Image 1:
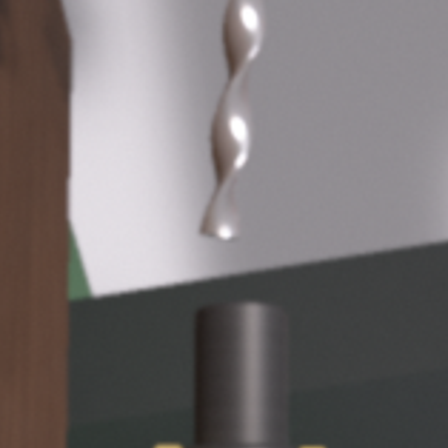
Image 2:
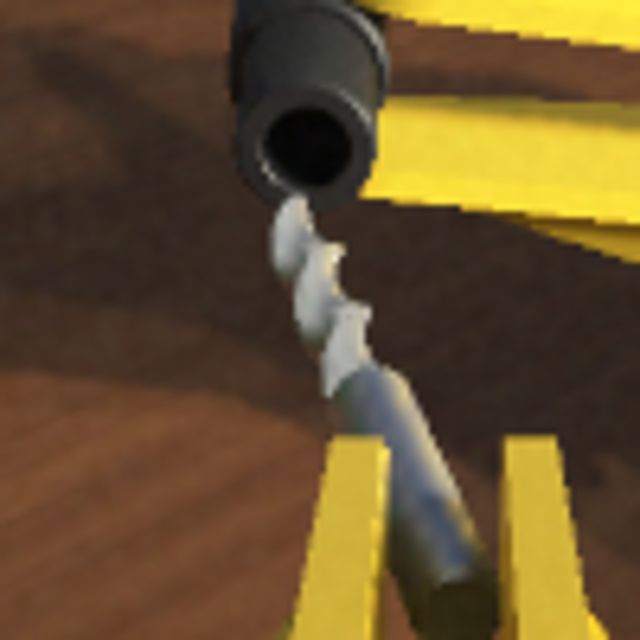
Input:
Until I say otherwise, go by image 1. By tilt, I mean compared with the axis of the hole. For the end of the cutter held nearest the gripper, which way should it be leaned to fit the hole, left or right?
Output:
left
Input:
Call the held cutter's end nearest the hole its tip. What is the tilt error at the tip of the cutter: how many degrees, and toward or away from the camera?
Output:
7° away from the camera
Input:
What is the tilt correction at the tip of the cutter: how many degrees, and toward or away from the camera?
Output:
7° toward the camera
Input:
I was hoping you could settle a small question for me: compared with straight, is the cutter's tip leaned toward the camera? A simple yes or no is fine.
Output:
No
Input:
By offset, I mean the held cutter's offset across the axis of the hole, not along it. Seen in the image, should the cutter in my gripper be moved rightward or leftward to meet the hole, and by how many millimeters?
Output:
Rightward, 3 mm
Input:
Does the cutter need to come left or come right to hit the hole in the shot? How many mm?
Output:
Right, 3 mm
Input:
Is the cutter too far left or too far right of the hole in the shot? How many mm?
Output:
Left, 3 mm
